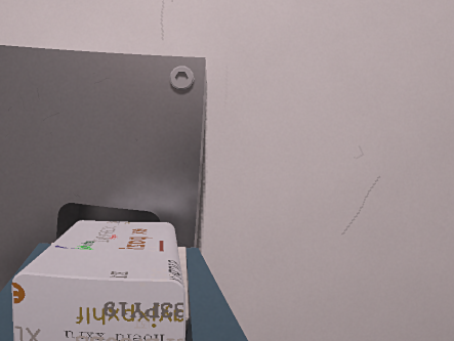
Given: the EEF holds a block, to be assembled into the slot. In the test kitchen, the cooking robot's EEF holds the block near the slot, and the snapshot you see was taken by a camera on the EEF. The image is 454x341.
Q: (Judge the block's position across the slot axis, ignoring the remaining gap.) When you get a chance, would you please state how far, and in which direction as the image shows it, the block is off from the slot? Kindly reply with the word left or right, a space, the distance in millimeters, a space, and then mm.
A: right 6.0 mm

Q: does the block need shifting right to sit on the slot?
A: no

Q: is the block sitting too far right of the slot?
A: yes

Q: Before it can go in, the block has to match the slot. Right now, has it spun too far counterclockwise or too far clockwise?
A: counterclockwise

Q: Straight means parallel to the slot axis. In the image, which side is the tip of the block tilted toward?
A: Left

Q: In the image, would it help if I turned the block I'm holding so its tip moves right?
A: Yes

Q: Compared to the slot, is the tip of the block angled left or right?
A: Left.
